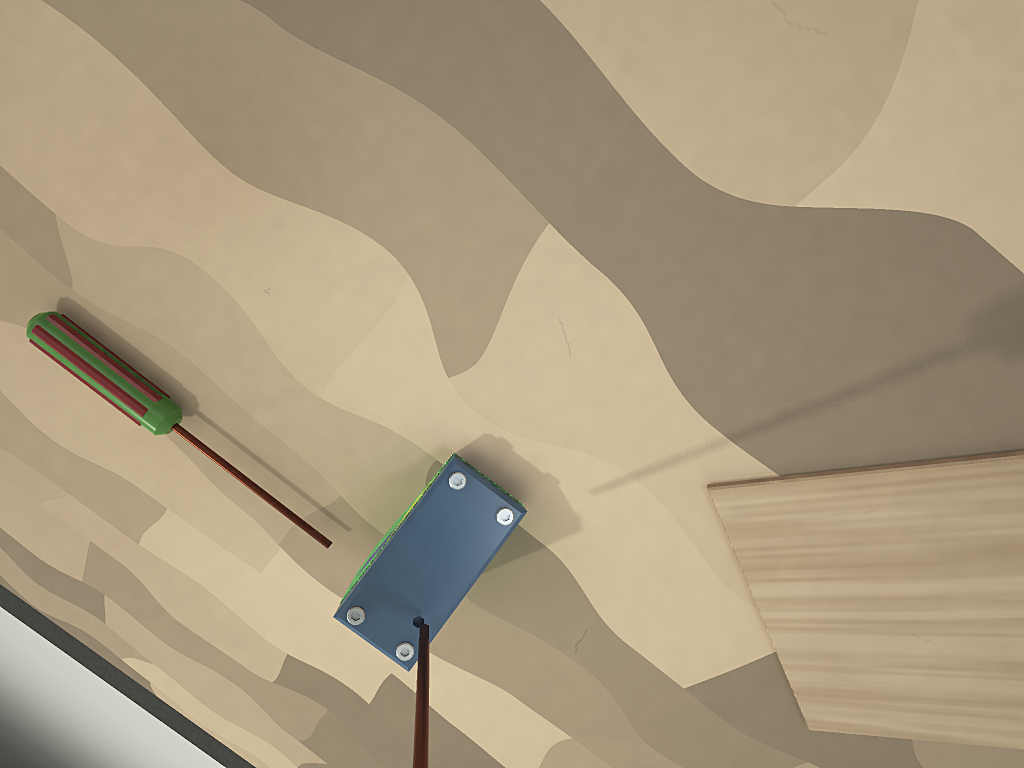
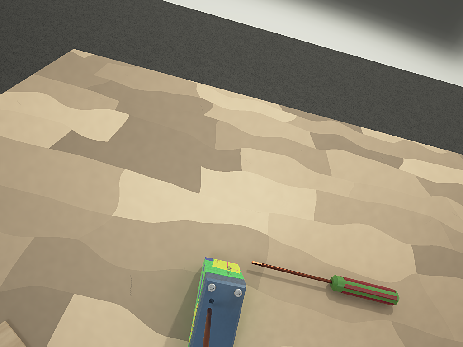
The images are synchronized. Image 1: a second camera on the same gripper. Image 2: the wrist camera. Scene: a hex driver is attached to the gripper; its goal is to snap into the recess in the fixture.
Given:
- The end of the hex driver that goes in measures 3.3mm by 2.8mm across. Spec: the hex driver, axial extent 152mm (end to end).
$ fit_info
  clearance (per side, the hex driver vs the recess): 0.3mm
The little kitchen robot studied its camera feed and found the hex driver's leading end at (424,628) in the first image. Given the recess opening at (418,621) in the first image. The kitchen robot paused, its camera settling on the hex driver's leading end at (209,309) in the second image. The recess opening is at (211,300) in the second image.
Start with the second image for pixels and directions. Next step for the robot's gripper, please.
Tilt the hex driver's tail end 3.1° to the right and 4.0° further from the camera, pivoting on its tip. Roll it 10.5° clockwise, as seen from its tail end. Shift the hex driver 2 mm to the right and 2 mm nearer to the camera. Then push it straight in.
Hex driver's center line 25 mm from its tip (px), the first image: (423,667)
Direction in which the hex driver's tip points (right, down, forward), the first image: [-0.12, -0.05, 0.99]
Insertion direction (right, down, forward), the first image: [-0.10, 0.04, 0.99]
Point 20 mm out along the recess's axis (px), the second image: (212,313)
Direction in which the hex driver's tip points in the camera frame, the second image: [-0.04, 0.10, 0.99]
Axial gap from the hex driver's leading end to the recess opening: 10 mm
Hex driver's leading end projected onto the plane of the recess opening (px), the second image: (209,303)
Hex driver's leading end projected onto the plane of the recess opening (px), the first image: (425,617)
